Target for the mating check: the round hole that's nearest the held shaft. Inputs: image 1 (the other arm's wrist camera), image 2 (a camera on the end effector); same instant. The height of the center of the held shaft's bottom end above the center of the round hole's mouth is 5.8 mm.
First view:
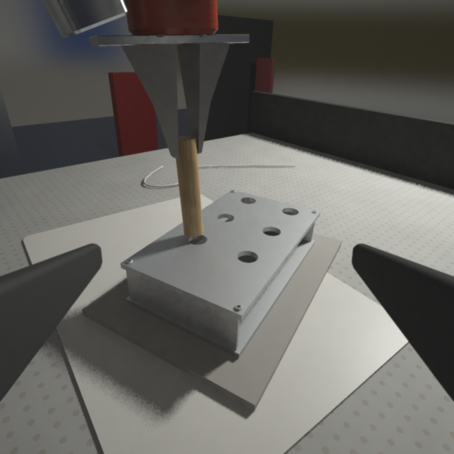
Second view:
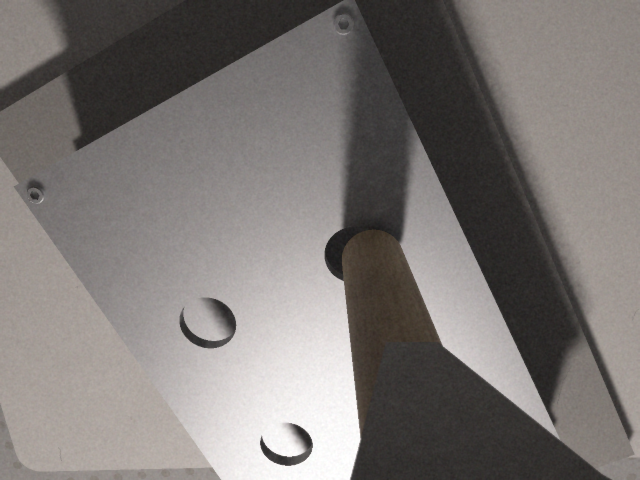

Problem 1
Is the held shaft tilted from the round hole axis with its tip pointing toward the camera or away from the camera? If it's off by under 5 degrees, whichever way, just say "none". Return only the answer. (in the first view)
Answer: none

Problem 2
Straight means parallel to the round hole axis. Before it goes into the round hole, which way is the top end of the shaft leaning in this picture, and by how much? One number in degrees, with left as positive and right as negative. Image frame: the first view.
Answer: 4°

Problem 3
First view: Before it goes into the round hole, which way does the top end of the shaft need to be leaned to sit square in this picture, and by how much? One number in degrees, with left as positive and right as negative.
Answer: -4°

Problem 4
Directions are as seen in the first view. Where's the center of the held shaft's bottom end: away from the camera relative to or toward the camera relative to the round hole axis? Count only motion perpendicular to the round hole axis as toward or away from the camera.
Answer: away

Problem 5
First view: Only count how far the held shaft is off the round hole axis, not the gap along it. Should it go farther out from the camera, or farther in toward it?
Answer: Farther in toward the camera, 4.4 mm.

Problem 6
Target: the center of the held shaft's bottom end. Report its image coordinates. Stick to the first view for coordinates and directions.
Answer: (193, 232)

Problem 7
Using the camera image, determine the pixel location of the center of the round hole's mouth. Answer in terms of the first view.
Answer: (197, 239)

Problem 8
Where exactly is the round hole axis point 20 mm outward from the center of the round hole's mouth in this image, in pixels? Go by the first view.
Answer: (197, 221)

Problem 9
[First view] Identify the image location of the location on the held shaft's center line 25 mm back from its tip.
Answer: (191, 209)

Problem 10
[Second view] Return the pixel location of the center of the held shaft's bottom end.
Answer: (372, 259)

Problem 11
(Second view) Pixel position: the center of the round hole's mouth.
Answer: (354, 255)

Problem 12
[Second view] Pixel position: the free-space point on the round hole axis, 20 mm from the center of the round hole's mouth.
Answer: (355, 281)

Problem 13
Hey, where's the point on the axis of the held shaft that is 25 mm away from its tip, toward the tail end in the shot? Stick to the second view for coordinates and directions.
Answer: (380, 290)

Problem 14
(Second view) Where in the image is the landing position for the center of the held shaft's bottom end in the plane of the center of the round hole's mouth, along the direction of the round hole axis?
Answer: (372, 252)

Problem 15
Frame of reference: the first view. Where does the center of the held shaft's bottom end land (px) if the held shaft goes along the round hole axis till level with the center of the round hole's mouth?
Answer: (193, 237)

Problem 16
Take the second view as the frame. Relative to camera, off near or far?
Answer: Near

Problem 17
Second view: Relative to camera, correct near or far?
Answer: Far
